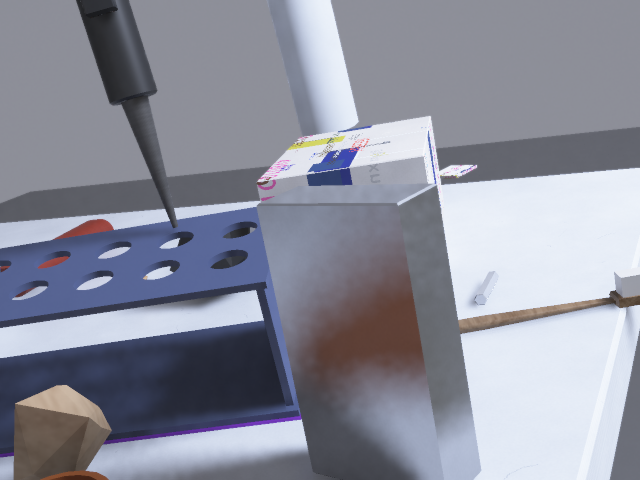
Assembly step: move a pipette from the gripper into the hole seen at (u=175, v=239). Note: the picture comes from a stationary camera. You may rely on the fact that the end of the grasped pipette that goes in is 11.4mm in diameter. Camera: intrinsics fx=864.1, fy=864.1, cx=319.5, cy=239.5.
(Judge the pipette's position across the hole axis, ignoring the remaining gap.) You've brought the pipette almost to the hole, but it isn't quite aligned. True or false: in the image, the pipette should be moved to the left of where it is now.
True
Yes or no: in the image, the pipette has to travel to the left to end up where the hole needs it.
Yes
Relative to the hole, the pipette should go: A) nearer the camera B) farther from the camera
A
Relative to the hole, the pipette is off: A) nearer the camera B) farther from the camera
B
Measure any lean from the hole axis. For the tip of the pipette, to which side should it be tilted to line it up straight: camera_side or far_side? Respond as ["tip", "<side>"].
["tip", "far_side"]
